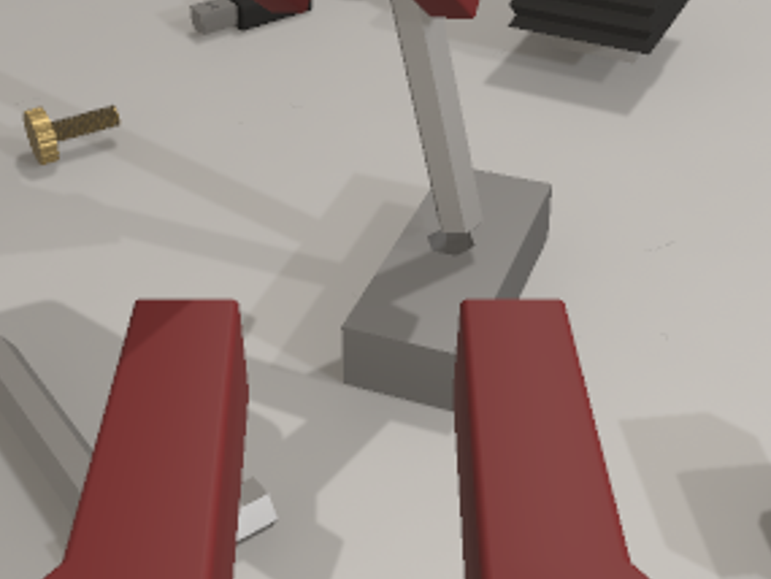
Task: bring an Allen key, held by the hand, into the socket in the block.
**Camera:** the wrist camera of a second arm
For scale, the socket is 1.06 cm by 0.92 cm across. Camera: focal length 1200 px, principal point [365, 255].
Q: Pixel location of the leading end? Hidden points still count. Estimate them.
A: [461, 223]

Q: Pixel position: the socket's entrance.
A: [451, 241]

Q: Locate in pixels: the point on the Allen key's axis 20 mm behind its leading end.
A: [443, 138]

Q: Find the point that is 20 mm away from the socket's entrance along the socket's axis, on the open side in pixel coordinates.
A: [452, 160]

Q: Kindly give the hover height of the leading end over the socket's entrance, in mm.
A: 6.7

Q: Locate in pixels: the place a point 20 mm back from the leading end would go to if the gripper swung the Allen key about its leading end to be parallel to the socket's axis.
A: [463, 139]

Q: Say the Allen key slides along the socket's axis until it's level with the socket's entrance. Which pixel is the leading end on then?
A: [460, 250]

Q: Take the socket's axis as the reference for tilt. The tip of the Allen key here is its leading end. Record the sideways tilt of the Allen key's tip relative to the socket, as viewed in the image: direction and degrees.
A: Right, 11°

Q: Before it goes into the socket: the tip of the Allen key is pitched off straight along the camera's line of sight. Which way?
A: Toward the lens

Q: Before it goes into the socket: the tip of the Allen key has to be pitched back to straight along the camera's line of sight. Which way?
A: Away from the lens

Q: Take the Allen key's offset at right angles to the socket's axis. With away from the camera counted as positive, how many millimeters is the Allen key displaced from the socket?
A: -3.1 mm

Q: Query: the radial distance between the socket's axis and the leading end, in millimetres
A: 3.7
